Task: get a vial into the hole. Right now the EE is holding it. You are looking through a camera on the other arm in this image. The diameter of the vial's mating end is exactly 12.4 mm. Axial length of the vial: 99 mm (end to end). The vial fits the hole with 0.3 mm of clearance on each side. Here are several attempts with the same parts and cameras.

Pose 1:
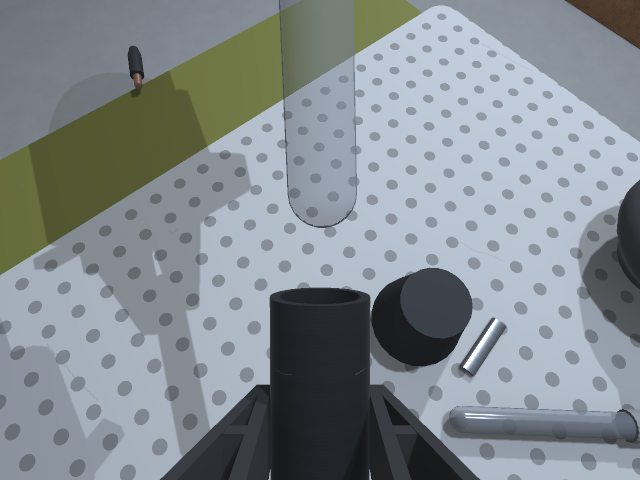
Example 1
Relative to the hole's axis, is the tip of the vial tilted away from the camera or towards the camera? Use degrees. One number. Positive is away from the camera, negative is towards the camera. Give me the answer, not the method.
6
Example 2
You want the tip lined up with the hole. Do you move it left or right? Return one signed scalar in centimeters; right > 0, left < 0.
-0.06
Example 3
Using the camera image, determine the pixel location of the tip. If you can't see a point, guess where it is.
(323, 227)
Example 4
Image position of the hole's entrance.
(320, 295)

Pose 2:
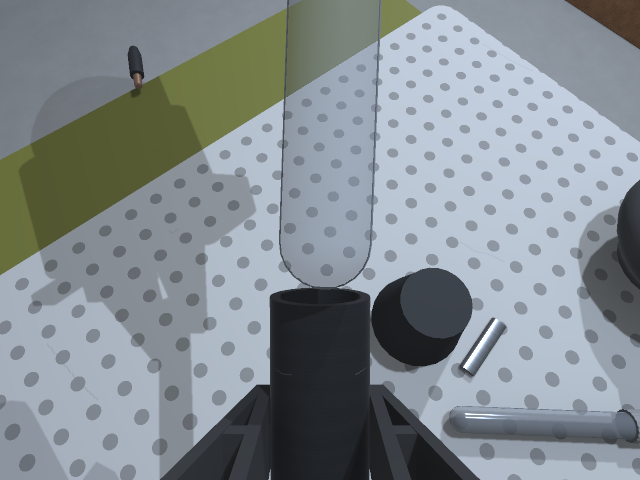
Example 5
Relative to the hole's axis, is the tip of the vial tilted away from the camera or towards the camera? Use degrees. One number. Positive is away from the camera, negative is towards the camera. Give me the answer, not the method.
-1
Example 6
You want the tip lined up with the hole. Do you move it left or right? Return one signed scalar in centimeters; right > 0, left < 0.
-0.05
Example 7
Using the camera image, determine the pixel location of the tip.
(323, 288)
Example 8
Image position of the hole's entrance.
(320, 295)

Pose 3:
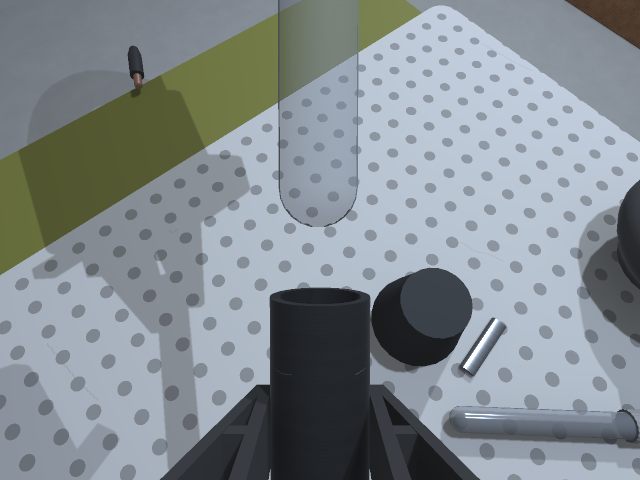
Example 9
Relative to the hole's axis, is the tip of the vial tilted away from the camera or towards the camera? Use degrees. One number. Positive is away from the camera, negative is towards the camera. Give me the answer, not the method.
0
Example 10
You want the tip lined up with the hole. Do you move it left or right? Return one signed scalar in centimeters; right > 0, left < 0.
0.03
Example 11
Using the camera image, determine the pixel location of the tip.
(318, 226)
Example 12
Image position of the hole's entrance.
(320, 295)

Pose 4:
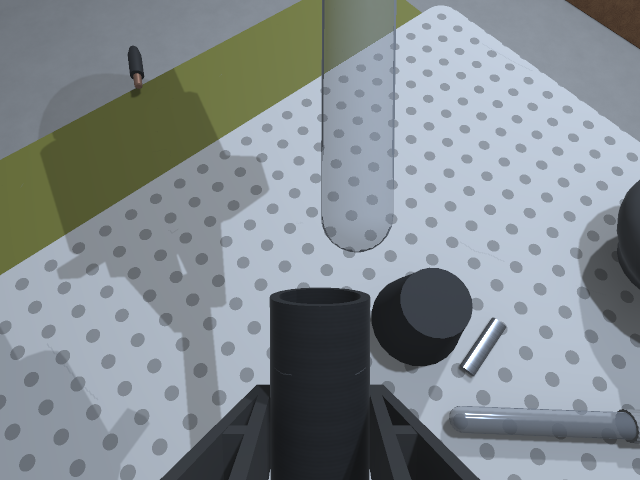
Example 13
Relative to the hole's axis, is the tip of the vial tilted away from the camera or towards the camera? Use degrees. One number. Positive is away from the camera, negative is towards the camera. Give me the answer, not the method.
0
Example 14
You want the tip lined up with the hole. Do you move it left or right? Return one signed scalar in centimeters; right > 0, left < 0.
-0.60
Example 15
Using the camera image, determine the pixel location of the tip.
(356, 251)
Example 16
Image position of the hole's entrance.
(320, 295)

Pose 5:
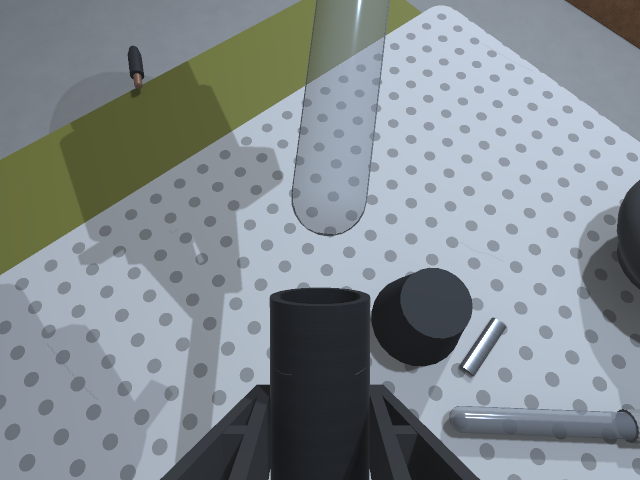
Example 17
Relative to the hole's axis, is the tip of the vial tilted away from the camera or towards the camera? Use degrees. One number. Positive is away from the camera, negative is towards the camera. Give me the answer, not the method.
-7
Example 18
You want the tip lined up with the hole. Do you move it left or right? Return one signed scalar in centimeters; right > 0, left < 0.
-0.07
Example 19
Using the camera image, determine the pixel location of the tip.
(324, 235)
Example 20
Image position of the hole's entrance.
(320, 295)

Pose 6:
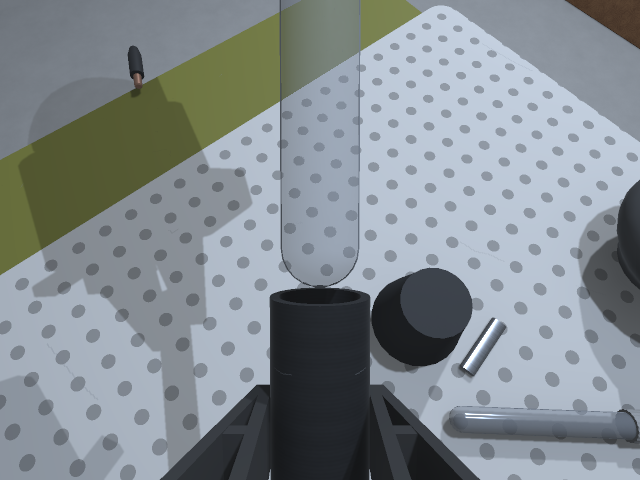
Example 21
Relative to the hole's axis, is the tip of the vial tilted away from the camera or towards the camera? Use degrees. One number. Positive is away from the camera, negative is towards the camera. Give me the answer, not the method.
0
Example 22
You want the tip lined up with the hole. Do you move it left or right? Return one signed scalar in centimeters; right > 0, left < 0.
0.00
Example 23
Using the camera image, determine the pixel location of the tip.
(320, 286)
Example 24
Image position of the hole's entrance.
(320, 295)

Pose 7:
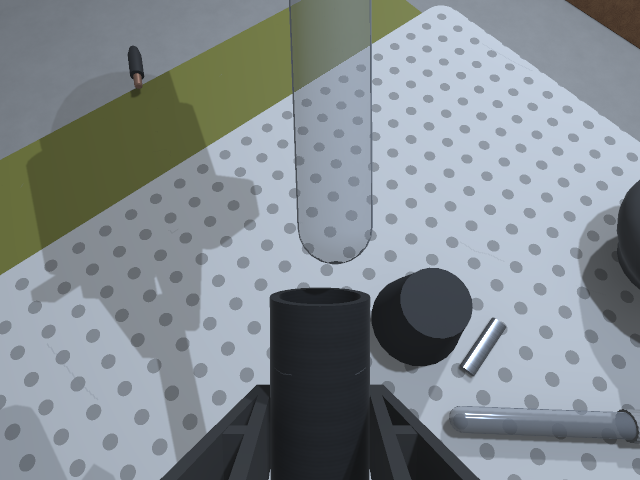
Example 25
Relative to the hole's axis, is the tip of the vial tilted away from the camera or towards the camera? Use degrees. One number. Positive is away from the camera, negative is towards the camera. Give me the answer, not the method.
7
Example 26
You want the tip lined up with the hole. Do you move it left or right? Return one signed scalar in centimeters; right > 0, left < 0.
-0.26
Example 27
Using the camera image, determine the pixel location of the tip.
(335, 262)
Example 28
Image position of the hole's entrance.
(320, 295)

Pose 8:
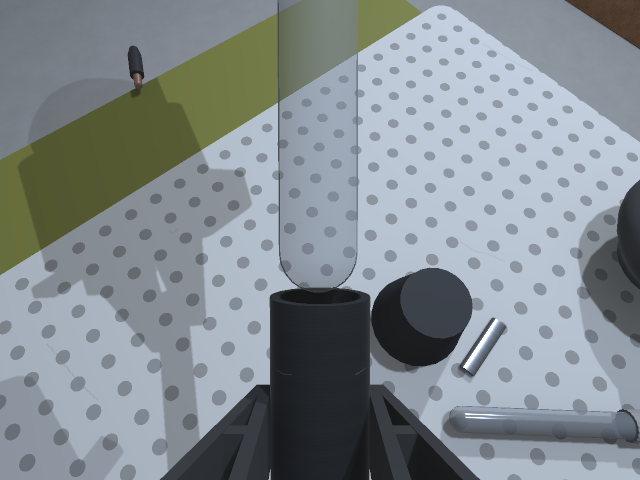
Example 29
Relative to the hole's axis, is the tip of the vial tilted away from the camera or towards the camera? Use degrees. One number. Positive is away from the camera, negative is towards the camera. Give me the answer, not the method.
0
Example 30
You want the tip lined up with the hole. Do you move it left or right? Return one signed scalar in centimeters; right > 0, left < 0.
0.03
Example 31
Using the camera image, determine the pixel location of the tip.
(318, 291)
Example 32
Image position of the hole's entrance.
(320, 295)
